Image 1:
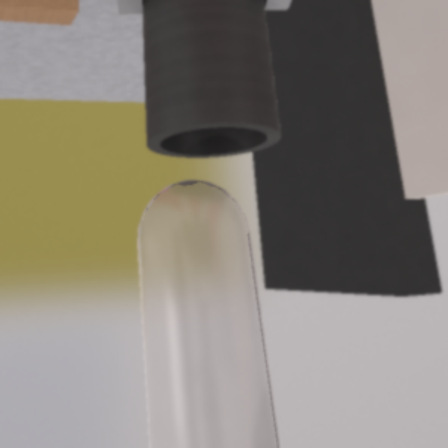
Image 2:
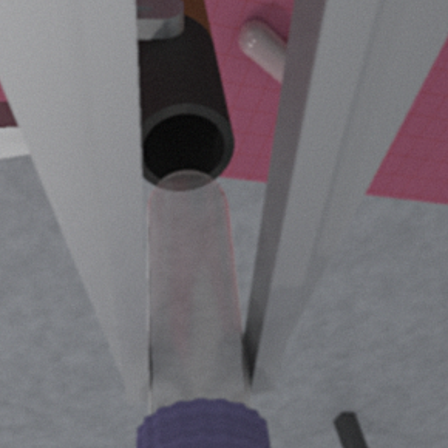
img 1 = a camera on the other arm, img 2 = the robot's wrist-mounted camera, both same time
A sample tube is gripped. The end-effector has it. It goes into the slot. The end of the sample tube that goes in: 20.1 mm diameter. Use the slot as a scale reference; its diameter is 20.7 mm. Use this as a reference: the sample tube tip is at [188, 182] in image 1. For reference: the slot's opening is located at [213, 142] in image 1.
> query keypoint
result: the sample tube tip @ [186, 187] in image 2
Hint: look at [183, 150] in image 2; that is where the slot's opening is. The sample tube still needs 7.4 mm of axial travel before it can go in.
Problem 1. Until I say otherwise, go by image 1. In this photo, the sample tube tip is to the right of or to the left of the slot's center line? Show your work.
Tip at [188, 182], slot at [213, 142]
Gap along the axis ≈ 7.4 mm
Pushed straight in, it lands at [185, 143]
Its miss has a component of 27.8 px to the left
Scale that way ≈ 5.24 px/mm
Offset = 27.8 / 5.24 = 5.3 mm
Answer: Left
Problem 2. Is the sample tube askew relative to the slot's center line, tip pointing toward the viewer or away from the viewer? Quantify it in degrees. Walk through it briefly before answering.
If it were straight, the sample tube would be seen about 79° from end-on
It's seen about 76° from end-on
Its rear end leans 79 - 76 = 3° toward the viewer, so its tip points away from the viewer
Answer: Away, 3 degrees
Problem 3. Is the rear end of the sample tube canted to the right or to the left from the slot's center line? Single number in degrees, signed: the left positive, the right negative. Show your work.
Tip at [188, 182]
30 mm back along its center line: [206, 367]
If it were straight, that would be at [199, 368]
The difference has a component of 8.1 px to the right
At about 6.11 px/mm, that's 8.1 / 6.11 = 1.3 mm
Its rear end leans asin(1.3 / 30) = 2° that way, so its tip points to the left
Answer: -2
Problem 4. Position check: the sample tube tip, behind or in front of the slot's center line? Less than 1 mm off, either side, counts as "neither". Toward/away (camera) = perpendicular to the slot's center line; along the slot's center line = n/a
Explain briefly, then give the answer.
Image 1: tip at [188, 182], slot at [213, 142]
Image 2: tip at [186, 187], slot at [183, 150]
Let g be the gap along the axis, d the offset away from image 1's camera, and s the offset to the right in image 1
s ≈ -5.3 mm
In image 1 it looks 7.0 mm out along the axis: 0.97 g + 0.24 d + 0.01 s = 7.0
In image 2 it looks -0.7 mm across the axis (right is positive): 1.0 d + 0.04 s = -0.7
Solving: g = 7.4 mm, d = -0.5 mm
Answer: neither
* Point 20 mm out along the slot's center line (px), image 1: [222, 253]
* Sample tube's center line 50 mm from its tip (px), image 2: [196, 343]
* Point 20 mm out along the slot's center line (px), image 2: [191, 206]
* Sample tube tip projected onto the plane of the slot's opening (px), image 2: [183, 168]
